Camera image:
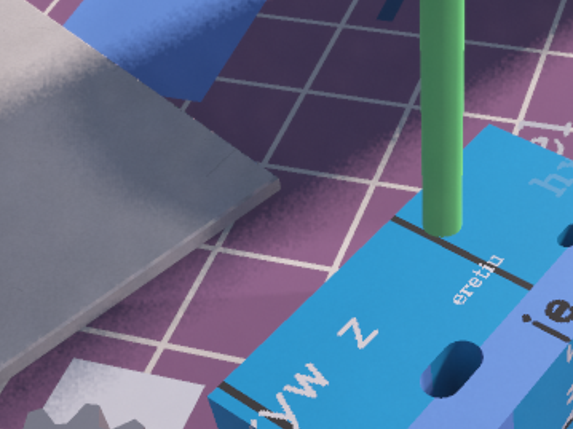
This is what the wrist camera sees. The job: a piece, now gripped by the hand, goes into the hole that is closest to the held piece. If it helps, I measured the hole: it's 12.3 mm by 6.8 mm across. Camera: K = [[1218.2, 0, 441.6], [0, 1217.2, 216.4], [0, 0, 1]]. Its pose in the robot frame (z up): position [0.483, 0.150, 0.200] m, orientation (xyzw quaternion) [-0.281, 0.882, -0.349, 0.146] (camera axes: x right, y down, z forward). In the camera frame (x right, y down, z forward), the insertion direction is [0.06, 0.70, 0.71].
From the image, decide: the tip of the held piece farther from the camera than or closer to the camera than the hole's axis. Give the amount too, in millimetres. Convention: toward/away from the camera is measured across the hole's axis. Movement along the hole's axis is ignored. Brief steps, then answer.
Lower end at (442, 212), hole at (451, 368)
Gap along the axis ≈ 35.8 mm
Pushed straight in, it lands at (455, 371)
Its miss has a component of 2.6 px closer to the camera
Scale that way ≈ 5.07 px/mm
Offset = 2.6 / 5.07 = 0.5 mm
Final answer: 0.5 mm closer
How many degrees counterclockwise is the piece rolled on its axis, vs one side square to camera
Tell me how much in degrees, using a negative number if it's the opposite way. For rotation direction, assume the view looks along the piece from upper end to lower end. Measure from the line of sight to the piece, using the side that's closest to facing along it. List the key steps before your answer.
Across its lower end, its midline runs from (422, 212) to (461, 212)
Square to the camera, that would run from (422, 212) to (461, 212)
So it's rolled about 0°
Final answer: 0
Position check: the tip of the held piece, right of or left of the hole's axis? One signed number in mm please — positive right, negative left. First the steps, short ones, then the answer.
Lower end at (442, 212), hole at (451, 368)
Gap along the axis ≈ 35.8 mm
Pushed straight in, it lands at (455, 371)
Its miss has a component of 3.8 px right
Scale that way ≈ 6.32 px/mm
Offset = 3.8 / 6.32 = 0.6 mm
Final answer: 0.6
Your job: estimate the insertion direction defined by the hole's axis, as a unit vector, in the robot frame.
[0.00, 0.00, -1.00]
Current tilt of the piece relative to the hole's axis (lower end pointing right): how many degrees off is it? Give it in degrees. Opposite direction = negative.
-4
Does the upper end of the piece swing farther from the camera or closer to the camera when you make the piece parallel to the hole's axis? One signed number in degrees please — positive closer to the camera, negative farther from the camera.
7
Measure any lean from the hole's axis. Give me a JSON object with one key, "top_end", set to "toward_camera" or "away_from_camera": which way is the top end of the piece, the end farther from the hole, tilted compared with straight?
{"top_end": "away_from_camera"}
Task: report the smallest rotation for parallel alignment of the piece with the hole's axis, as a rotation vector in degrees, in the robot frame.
[-8, -2, 0]
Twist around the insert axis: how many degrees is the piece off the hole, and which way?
37°, counterclockwise
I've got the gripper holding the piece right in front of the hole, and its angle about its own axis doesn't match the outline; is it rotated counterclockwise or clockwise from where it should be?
It's rotated 37° counterclockwise from where it should be.
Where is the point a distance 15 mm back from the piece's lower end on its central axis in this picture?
(442, 121)
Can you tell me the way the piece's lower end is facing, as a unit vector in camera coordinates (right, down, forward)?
[0.00, 0.79, 0.62]
